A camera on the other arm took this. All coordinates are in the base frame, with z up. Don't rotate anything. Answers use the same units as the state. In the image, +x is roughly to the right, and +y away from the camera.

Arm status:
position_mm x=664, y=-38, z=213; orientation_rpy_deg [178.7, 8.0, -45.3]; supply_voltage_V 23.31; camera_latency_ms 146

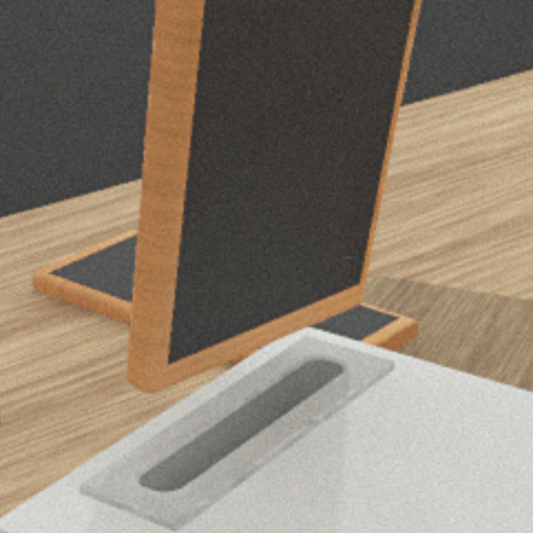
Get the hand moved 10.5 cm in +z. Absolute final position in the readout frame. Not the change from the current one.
x=664, y=-38, z=318

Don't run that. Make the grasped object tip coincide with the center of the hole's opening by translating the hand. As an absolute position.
x=663, y=-44, z=201
